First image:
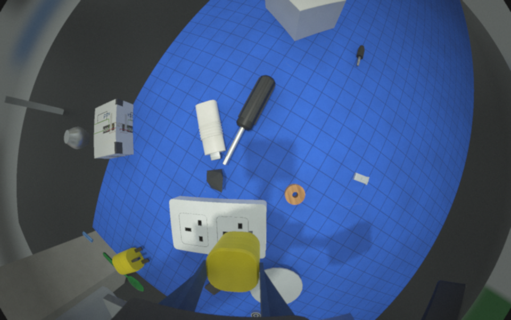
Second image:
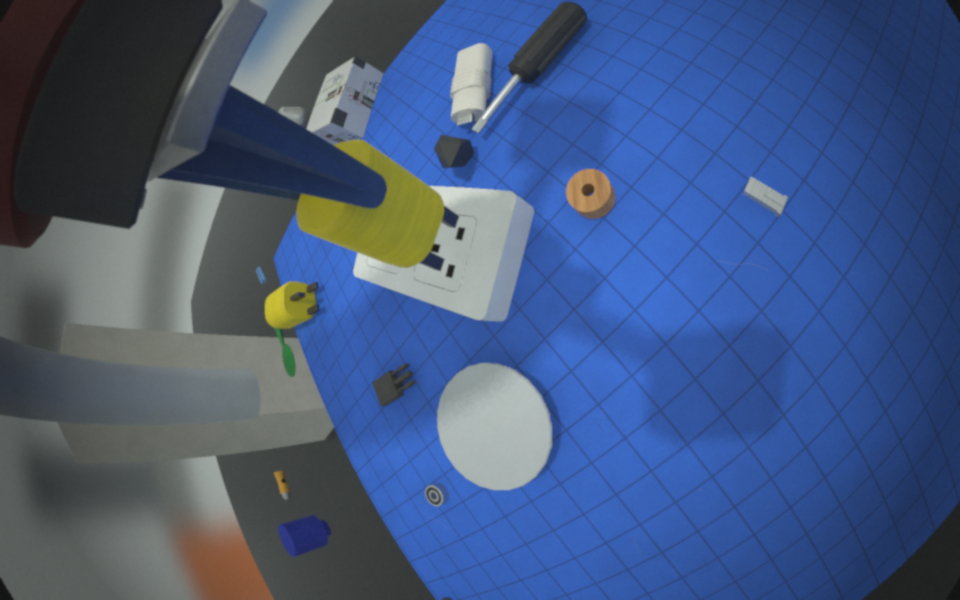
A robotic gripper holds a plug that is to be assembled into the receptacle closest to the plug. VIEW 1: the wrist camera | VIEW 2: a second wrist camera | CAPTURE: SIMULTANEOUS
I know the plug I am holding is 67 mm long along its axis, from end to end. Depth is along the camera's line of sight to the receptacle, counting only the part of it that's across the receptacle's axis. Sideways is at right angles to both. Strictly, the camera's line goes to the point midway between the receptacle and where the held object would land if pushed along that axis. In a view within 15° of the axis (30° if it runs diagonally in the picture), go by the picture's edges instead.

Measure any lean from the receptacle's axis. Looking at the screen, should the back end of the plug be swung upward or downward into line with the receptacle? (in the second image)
downward
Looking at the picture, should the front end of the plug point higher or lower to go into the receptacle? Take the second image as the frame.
higher
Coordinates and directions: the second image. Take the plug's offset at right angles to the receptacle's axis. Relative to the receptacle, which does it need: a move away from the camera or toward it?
away
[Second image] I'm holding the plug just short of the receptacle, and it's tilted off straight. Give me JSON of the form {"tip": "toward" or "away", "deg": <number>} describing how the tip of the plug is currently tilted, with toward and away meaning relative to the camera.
{"tip": "away", "deg": 2}
